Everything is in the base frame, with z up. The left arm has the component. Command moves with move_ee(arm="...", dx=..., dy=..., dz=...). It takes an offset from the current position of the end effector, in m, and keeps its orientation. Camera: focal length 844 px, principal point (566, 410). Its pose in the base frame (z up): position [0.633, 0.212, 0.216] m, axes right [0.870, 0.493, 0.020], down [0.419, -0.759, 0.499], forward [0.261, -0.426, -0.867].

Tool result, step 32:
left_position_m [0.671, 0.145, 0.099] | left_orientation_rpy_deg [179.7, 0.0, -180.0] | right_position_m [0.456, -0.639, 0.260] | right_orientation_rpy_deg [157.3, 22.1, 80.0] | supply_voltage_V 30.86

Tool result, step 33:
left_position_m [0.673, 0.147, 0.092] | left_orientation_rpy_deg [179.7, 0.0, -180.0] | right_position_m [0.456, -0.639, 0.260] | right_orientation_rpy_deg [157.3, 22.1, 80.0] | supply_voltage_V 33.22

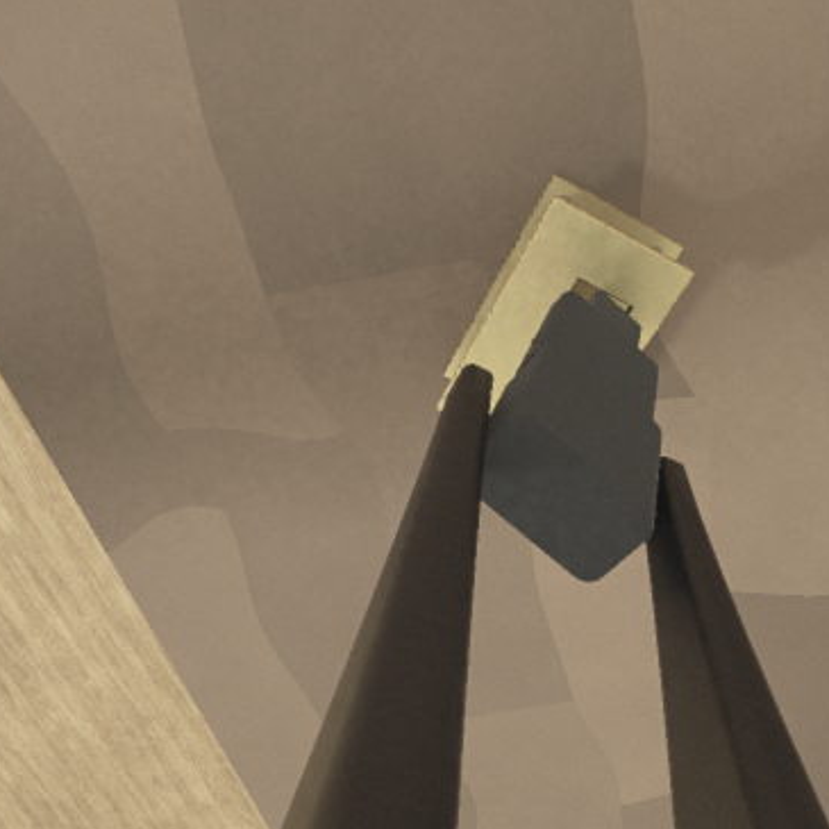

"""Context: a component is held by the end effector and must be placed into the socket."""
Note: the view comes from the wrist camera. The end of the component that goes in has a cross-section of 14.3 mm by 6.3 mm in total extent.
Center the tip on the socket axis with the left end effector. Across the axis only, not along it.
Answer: move_ee(arm="left", dx=-0.004, dy=0.000, dz=0.000)
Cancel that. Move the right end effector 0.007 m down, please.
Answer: move_ee(arm="right", dx=0.000, dy=0.000, dz=-0.007)
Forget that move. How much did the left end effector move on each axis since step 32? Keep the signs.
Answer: [0.002, 0.002, -0.007]
